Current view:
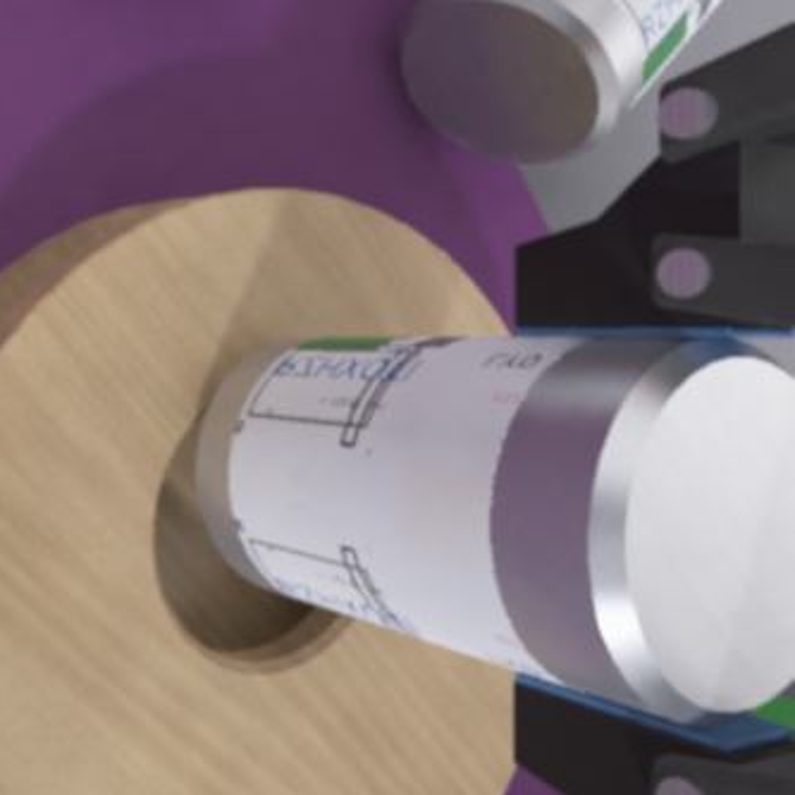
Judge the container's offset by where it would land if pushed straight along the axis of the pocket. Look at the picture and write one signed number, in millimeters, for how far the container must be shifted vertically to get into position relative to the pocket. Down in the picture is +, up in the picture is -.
+9.5 mm

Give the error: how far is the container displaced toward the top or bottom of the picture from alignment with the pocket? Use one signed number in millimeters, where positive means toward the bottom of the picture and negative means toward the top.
-9.5 mm

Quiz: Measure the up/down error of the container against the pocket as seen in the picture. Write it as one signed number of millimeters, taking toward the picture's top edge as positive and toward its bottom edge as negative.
+9.5 mm

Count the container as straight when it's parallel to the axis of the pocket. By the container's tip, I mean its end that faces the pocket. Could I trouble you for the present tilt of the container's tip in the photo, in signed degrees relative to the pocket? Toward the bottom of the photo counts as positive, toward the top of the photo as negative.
+2°
